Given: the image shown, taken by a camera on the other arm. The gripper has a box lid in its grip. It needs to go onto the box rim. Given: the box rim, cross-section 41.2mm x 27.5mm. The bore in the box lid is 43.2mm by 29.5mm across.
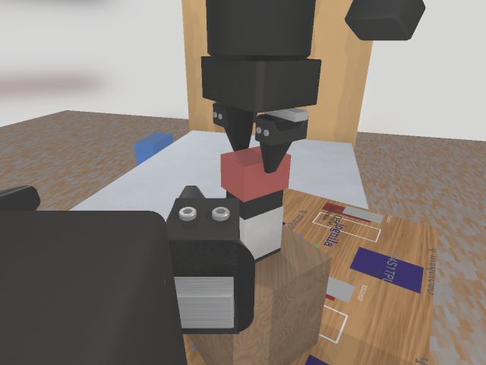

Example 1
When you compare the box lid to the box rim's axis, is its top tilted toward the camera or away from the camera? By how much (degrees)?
0°
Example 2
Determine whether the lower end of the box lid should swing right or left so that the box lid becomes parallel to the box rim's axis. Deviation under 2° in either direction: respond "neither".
neither
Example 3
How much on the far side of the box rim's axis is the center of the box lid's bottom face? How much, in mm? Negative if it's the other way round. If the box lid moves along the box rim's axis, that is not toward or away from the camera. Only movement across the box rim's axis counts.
-0.2
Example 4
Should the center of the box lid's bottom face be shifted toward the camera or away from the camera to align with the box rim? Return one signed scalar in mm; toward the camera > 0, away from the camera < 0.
-0.2
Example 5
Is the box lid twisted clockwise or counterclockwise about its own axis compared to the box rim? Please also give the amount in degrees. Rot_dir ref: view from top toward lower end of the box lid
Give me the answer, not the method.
0°
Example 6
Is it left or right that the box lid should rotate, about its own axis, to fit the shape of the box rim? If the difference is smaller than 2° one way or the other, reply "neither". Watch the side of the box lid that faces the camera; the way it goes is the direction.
neither
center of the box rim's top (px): [254, 189]
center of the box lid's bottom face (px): [254, 187]
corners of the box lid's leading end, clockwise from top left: [221, 187], [263, 175], [288, 187], [243, 202]
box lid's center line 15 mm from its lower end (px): [255, 171]
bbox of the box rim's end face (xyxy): [226, 178, 283, 202]
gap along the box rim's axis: 2.0 mm
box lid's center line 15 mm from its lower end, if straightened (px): [255, 171]
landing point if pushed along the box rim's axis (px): [254, 189]
